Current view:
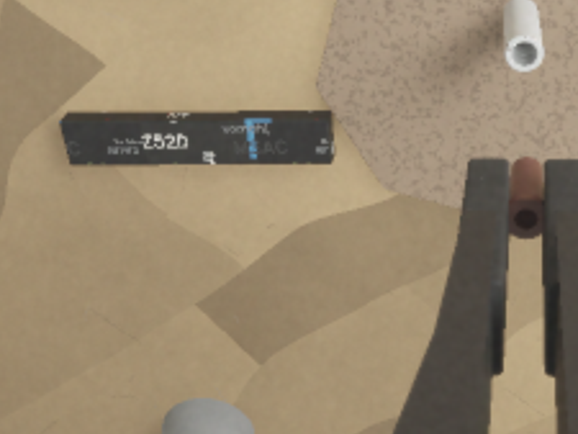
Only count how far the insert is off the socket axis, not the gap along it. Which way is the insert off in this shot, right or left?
It's off to the left.
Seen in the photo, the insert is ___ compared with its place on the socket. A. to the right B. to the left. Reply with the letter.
B
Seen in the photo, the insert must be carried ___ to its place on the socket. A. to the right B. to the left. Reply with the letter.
A
